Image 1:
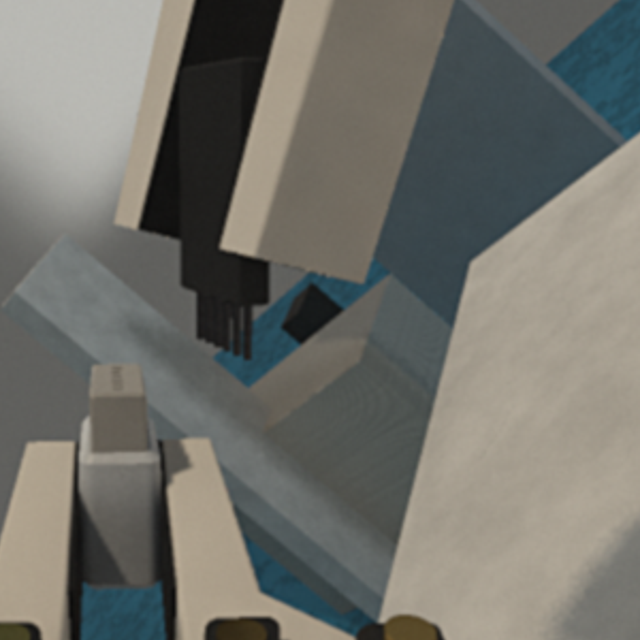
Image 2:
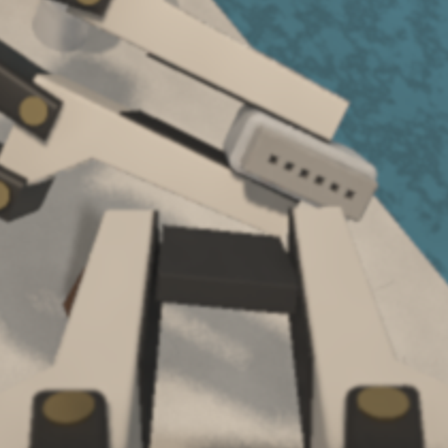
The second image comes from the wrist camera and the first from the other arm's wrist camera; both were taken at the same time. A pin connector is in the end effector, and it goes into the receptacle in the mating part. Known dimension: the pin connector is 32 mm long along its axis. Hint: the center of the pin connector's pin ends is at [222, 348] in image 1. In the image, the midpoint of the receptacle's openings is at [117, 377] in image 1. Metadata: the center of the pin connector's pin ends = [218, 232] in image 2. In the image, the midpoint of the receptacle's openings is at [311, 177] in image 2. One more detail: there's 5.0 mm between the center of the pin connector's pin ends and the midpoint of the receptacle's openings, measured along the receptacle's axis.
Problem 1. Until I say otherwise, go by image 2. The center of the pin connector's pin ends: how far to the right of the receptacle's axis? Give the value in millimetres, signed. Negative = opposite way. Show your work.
Tip at [218, 232], receptacle at [311, 177]
Gap along the axis ≈ 5.0 mm
Pushed straight in, it lands at [216, 224]
Its miss has a component of 95.7 px left
Scale that way ≈ 6.7 px/mm
Offset = 95.7 / 6.7 = 14.3 mm
Answer: -14.3
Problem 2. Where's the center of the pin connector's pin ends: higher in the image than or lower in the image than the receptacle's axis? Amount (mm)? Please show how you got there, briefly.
Tip at [218, 232], receptacle at [311, 177]
Gap along the axis ≈ 5.0 mm
Pushed straight in, it lands at [216, 224]
Its miss has a component of 44.9 px toward the bottom of the picture
Scale that way ≈ 6.6 px/mm
Offset = 44.9 / 6.6 = 6.8 mm
Answer: 6.8 mm lower
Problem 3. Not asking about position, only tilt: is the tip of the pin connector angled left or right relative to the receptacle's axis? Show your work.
Tip at [218, 232]
30 mm back along its center line: [227, 290]
If it were straight, that would be at [236, 294]
The difference has a component of 9.3 px left
At about 8.69 px/mm, that's 9.3 / 8.69 = 1.1 mm
Its rear end leans asin(1.1 / 30) = 2° that way, so its tip points right
Answer: right
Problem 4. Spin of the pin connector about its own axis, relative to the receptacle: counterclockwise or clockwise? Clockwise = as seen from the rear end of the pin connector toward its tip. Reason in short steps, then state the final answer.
Across its tip, its midline runs from [171, 227] to [264, 236]
Matched to the receptacle, that would run from [175, 212] to [260, 251]
So it's rolled about 19° counterclockwise
Answer: counterclockwise
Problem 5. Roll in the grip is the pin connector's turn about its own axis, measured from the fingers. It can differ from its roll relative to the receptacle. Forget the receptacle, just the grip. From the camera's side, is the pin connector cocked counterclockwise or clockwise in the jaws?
clockwise
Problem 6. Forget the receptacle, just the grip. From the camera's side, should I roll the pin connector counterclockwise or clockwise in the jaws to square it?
counterclockwise
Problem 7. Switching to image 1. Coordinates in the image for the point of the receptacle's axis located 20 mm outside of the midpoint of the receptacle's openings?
[113, 217]
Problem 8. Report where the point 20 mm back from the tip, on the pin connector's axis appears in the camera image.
[222, 173]
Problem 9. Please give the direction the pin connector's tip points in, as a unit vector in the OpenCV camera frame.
[0.02, 0.98, 0.22]
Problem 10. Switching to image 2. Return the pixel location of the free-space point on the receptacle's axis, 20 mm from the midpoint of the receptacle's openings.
[336, 206]
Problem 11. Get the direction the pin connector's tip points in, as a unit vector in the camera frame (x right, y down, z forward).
[-0.04, -0.14, 0.99]
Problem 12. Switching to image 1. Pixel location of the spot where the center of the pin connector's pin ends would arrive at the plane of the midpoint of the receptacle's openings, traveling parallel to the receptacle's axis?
[222, 391]
